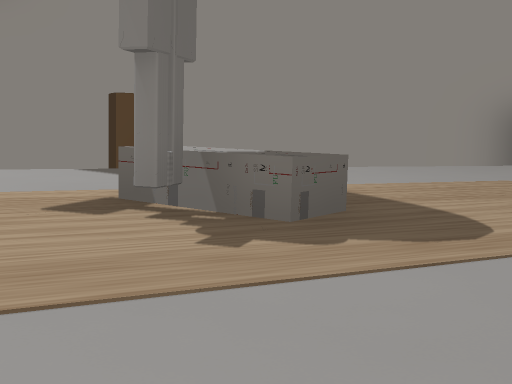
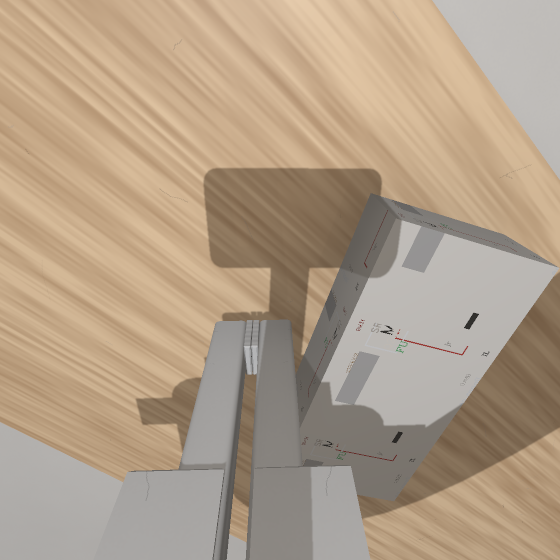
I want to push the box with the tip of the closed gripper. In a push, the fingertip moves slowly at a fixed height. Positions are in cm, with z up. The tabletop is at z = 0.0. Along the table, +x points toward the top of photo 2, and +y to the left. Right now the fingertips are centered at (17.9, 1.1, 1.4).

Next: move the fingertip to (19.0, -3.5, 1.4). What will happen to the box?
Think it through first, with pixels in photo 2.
The push goes from (253, 332) to (371, 309).
In photo 2, it goes mostly right.
The center of mass is at (383, 364).
The push's line passes above the center of mass.
Pushing right, above the center of mass, turns it clockwise.
Answer: It slides, and turns clockwise by about 25° (seen from above).

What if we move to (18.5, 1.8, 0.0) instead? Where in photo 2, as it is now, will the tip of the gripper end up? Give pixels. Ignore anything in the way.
(238, 303)
